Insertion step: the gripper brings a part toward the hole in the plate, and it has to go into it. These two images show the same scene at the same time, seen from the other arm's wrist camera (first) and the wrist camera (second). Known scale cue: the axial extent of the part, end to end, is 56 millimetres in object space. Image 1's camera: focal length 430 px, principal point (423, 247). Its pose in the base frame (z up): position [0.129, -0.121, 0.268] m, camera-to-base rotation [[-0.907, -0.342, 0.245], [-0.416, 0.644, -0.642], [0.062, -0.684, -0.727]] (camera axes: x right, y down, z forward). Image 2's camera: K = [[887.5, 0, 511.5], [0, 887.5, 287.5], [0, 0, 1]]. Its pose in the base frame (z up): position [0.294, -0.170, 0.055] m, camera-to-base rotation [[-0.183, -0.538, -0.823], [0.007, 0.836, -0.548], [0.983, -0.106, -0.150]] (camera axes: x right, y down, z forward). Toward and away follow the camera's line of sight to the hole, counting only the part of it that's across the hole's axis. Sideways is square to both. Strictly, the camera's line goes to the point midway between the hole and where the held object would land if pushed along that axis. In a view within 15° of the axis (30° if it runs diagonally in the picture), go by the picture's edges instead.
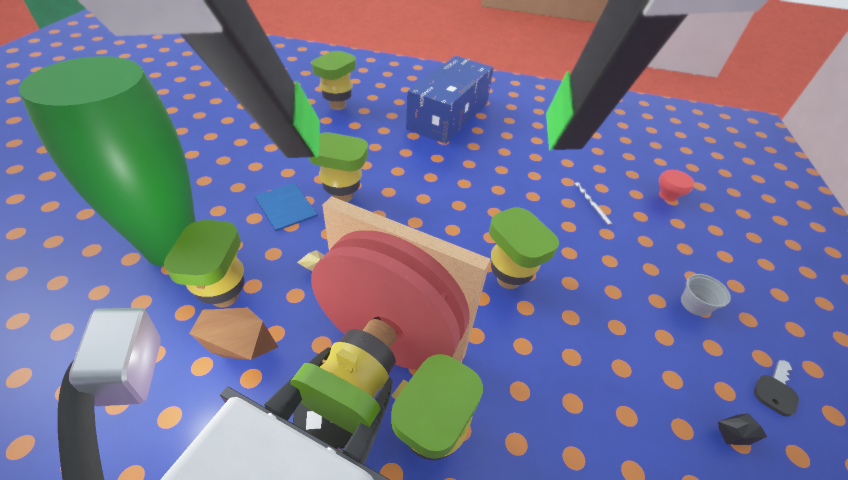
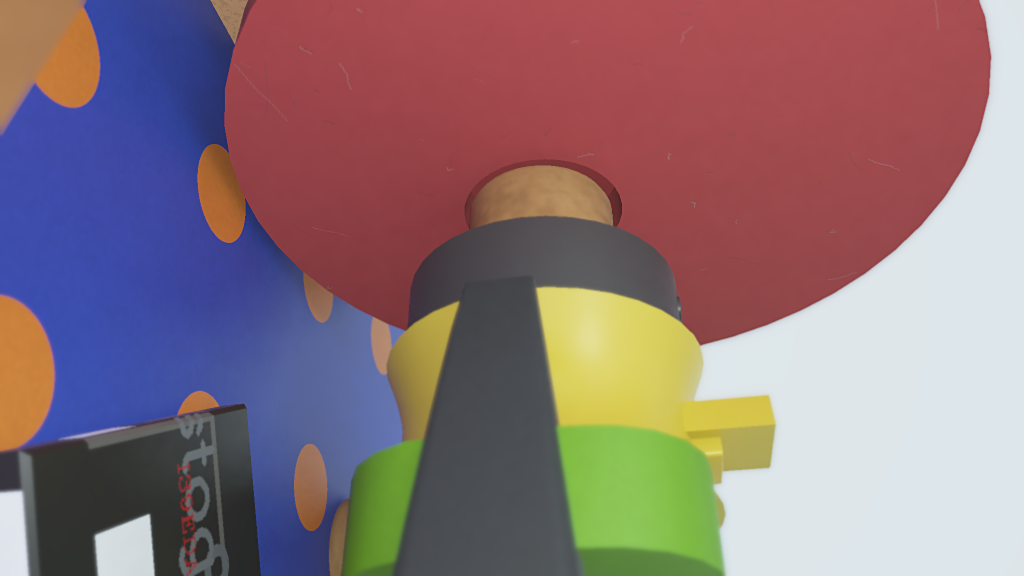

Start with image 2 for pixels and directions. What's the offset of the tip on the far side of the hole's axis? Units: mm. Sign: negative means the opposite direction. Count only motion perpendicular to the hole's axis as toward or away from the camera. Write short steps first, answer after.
Image 2: tip at (540, 211), hole at (543, 213)
Image 1: tip at (383, 329), hole at (388, 329)
Let g be the gap along the axis, d the offset away from image 2's camera, and s the offset to the right in image 2
s ≈ -0.4 mm
In image 2 it looks -0.3 mm out along the axis: 0.77 g + 0.64 d = -0.3
In image 1 it looks -2.4 mm across the axis (right is positive): 0.99 d - 0.16 s = -2.4
Solving: g = 1.7 mm, d = -2.5 mm
Answer: -2.5

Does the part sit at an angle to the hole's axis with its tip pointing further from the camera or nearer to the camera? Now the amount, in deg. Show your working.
If it were straight, the part would be seen about 50° from end-on
It's seen about 50° from end-on
Its back end leans 50 - 50 = 0°
Answer: 0°

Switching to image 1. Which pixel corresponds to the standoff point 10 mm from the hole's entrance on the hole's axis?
(379, 342)

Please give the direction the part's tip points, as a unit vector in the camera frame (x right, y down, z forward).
[0.44, -0.63, 0.63]

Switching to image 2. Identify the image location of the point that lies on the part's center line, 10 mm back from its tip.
(541, 269)

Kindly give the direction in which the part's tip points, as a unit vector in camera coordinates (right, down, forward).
[0.00, -0.82, 0.57]

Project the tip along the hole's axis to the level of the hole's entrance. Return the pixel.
(540, 202)

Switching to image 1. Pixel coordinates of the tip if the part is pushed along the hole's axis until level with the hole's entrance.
(384, 327)
